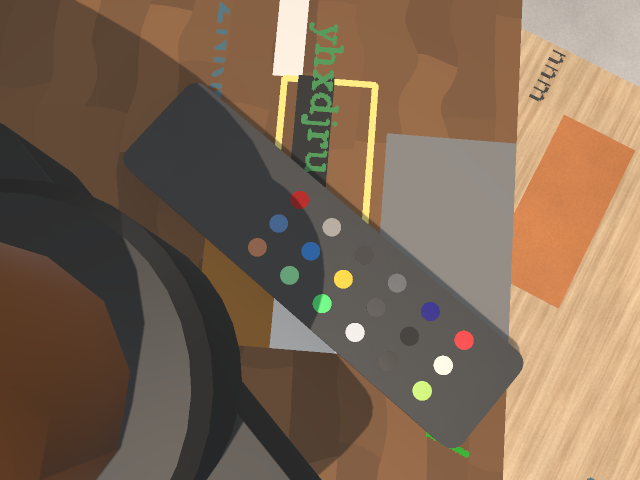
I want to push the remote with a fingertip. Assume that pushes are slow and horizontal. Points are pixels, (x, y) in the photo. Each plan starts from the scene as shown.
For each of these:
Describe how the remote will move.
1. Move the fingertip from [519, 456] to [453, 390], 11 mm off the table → It slides along with almost no turn.
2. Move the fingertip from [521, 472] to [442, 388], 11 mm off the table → It slides along with almost no turn.
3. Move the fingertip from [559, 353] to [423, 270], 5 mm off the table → It slides along with almost no turn.
